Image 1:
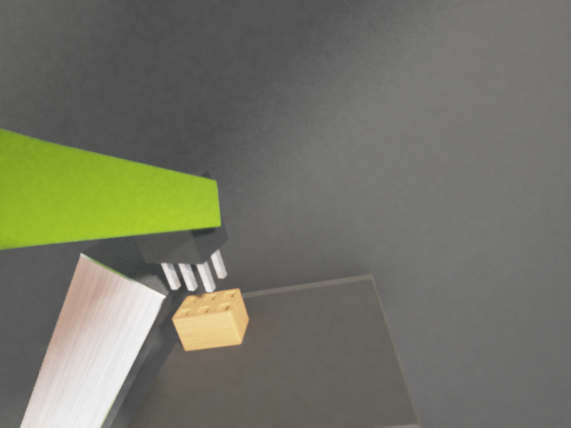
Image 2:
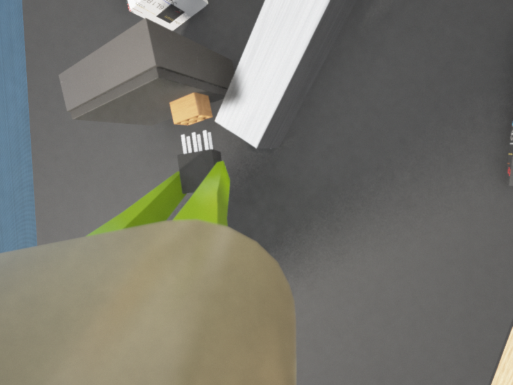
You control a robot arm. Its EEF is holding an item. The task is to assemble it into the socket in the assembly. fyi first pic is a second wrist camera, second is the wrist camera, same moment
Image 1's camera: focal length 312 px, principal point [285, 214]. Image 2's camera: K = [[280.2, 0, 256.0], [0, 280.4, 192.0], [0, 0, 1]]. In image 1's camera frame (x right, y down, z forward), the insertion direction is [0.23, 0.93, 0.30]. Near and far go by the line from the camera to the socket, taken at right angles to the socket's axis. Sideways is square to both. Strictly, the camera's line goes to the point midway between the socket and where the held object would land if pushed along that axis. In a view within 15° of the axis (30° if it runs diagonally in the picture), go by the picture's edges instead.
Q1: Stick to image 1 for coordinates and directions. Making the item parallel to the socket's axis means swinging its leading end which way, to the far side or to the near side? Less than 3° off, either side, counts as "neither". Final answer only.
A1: near side
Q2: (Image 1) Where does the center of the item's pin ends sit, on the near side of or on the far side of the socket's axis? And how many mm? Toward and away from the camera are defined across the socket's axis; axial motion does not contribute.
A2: far side, 0.4 mm
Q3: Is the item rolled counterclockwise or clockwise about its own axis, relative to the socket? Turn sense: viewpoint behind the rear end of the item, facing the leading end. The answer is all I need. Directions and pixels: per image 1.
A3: clockwise
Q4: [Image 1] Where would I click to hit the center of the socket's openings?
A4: [206, 303]
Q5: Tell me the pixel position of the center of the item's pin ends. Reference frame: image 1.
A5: [199, 281]
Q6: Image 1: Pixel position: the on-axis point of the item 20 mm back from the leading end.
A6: [182, 235]
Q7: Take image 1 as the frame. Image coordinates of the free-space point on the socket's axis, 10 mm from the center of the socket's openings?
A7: [198, 281]
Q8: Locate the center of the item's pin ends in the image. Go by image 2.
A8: [196, 133]
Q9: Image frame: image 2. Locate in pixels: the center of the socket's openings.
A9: [193, 120]
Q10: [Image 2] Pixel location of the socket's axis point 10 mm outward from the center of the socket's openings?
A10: [196, 134]
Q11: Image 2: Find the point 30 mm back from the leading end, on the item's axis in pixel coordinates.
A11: [202, 176]
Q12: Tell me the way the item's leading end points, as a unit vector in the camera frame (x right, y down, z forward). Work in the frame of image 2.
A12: [-0.14, -0.99, -0.01]
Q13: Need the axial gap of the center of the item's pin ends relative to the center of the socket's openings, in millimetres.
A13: 9.4 mm
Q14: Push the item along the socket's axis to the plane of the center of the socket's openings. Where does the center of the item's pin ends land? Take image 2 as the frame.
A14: [193, 120]
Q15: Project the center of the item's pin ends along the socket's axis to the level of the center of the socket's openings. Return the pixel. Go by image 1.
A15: [207, 302]
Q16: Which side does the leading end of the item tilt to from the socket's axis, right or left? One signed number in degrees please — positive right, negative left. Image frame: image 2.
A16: 4
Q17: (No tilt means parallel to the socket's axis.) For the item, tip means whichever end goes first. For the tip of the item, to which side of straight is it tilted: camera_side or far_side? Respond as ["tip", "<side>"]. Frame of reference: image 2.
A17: ["tip", "far_side"]
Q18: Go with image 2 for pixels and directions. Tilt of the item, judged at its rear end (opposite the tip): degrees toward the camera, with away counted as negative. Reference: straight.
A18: 2°
